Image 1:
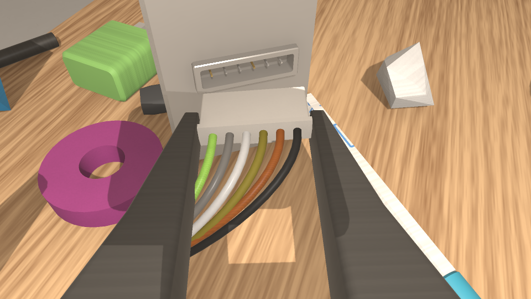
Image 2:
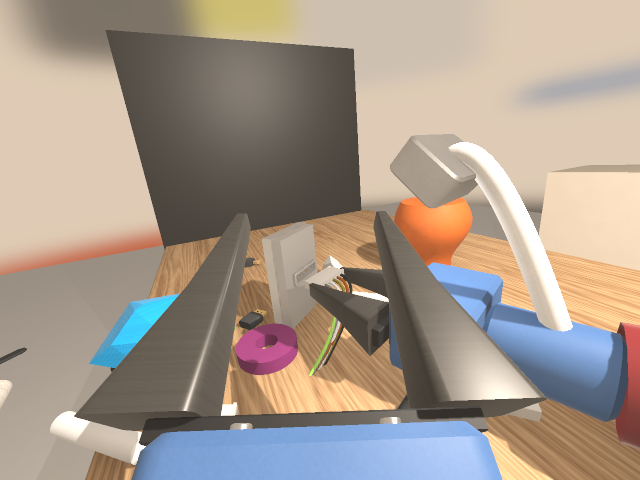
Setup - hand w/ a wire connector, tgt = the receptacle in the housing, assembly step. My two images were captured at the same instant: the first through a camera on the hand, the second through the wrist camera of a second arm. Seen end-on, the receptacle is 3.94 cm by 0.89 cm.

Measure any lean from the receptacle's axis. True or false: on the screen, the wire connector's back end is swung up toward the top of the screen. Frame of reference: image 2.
False

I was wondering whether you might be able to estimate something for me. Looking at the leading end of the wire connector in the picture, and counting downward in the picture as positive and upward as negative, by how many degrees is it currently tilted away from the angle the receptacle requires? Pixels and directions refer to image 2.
-8.1°

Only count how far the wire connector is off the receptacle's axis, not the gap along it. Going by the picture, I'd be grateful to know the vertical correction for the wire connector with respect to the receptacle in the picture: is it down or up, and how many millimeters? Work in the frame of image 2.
Up, 2.8 mm

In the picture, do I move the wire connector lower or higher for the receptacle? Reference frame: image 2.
Move it higher in the picture.

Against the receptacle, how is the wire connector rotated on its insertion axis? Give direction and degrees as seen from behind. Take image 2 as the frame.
Anticlockwise 4.0°

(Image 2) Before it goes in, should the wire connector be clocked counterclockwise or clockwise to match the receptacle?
clockwise

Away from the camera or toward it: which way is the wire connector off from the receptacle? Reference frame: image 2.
toward

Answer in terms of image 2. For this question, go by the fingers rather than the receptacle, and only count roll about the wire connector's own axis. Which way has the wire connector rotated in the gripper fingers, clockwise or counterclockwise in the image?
Counterclockwise

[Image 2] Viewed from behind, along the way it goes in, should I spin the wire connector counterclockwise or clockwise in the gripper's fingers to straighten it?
clockwise

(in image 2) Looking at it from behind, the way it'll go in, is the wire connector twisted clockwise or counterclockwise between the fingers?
counterclockwise

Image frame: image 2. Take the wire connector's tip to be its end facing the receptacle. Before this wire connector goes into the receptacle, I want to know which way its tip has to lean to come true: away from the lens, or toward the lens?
Toward the lens

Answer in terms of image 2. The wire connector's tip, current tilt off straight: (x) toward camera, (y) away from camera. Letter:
y
